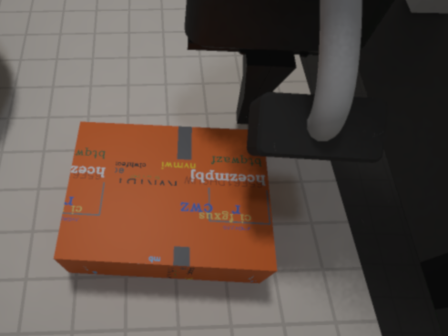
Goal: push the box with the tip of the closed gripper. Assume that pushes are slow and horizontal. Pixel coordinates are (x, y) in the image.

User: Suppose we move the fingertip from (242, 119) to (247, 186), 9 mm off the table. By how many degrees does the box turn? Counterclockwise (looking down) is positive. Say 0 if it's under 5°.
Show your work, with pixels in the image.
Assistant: In the image, it goes mostly down.
The center of mass is at (167, 200). Projected to the push's height, it's at (167, 205).
The push's line passes right of the center of mass.
Pushing down, right of the center of mass, turns it clockwise.
Answer: -21
